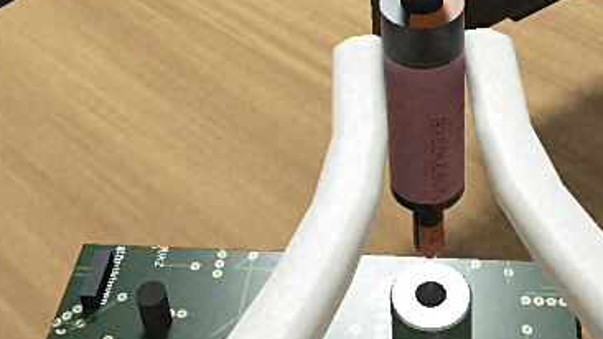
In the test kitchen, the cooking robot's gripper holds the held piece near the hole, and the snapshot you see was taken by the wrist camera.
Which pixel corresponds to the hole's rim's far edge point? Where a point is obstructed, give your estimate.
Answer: (430, 280)

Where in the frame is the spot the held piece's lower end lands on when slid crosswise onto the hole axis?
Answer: (429, 253)

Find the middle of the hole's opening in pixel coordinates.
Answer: (430, 294)

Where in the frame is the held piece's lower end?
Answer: (429, 253)

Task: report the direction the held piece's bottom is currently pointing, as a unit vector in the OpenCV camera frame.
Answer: [0.05, 0.85, 0.53]

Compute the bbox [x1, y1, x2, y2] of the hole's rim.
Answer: [414, 280, 447, 307]
